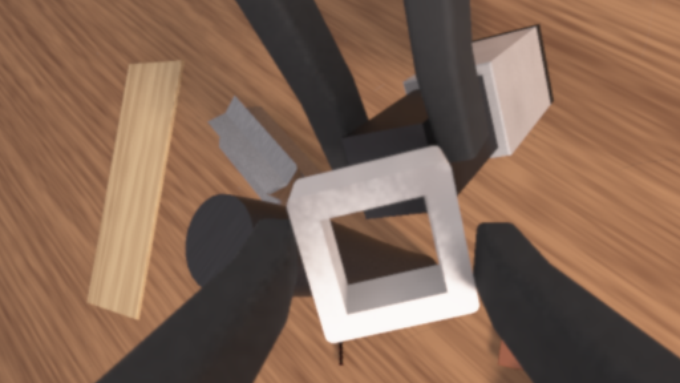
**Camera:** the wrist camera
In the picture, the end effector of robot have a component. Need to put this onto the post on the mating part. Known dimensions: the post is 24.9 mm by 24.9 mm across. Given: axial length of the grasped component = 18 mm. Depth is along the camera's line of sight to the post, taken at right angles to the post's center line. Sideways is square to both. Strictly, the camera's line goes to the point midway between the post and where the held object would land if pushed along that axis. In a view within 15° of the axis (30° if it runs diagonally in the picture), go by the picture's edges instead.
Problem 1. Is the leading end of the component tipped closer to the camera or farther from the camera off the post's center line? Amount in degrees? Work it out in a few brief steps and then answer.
Leading end at (382, 232)
10 mm back along its center line: (383, 245)
If it were straight, that would be at (366, 248)
The difference has a component of 12.5 px closer to the camera
At about 3.16 px/mm, that's 12.5 / 3.16 = 4.0 mm
Its tail end leans asin(4.0 / 10) = 24° that way, so its leading end points farther from the camera
Answer: Farther, 24°
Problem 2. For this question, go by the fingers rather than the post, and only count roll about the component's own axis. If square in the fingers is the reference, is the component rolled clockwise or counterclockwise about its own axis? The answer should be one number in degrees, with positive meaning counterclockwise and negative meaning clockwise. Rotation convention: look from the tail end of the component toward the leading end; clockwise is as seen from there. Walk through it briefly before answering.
Across its leading end, its midline runs from (312, 248) to (454, 215)
Square in the fingers, that would run from (309, 230) to (455, 233)
So it's rolled about 15° counterclockwise
Answer: +15
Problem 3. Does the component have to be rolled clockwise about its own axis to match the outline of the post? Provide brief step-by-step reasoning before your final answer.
Across its leading end, its midline runs from (312, 248) to (454, 215)
Matched to the post, that would run from (312, 251) to (453, 212)
So it's rolled about 2° clockwise
Answer: No
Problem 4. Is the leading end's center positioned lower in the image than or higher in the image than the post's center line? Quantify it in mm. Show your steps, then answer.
Leading end at (382, 232), post at (392, 174)
Gap along the axis ≈ 13.5 mm
Pushed straight on, it lands at (402, 211)
Its miss has a component of 33.9 px down in the image
Scale that way ≈ 3.6 px/mm
Offset = 33.9 / 3.6 = 9.4 mm
Answer: Lower, 9.4 mm
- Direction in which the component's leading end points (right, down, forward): [0.02, -0.35, 0.94]
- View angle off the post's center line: 32°
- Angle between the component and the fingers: 0°
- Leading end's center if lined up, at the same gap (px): (371, 192)
